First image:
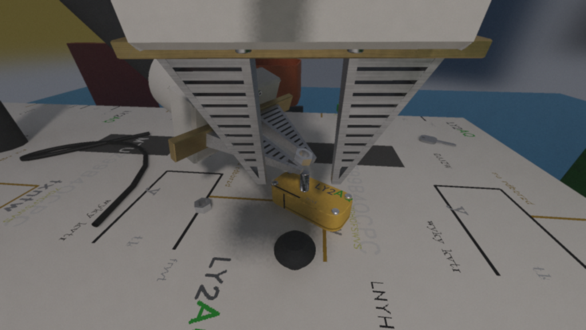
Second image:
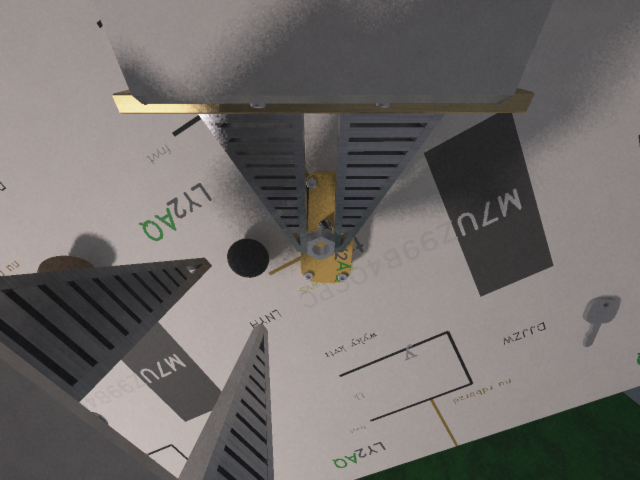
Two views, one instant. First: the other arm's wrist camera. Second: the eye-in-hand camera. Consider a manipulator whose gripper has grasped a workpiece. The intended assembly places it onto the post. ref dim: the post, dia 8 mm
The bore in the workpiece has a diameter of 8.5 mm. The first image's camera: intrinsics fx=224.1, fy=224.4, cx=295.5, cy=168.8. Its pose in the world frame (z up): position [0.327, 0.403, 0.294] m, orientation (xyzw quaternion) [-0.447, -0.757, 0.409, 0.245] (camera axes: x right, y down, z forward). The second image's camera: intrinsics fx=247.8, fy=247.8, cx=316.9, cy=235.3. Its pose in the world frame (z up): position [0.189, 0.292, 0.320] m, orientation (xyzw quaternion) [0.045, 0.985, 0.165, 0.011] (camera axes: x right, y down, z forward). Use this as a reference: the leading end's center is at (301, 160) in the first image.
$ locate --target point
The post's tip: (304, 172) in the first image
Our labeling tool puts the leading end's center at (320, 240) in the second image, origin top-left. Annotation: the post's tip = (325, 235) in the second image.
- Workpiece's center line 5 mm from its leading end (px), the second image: (320, 246)
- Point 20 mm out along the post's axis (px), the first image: (305, 150)
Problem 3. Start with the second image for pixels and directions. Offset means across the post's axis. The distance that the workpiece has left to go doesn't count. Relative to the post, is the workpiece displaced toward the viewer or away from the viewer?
Toward the viewer
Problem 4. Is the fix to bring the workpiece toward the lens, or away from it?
Away from the lens, 1.7 mm.
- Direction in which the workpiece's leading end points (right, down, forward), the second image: [-0.02, -0.60, 0.80]
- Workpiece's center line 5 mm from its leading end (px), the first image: (303, 155)
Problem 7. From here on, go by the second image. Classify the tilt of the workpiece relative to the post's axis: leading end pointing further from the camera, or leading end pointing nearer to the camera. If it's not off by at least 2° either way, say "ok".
Nearer
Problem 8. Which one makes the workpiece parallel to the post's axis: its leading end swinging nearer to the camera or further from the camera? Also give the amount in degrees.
Further, 17.8°
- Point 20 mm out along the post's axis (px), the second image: (326, 249)
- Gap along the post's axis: 12.1 mm
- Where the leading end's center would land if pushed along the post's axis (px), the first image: (301, 173)
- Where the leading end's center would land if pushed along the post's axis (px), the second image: (320, 232)
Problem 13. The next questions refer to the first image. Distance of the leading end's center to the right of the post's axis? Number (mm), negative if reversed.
-2.8
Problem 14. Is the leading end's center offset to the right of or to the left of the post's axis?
Left
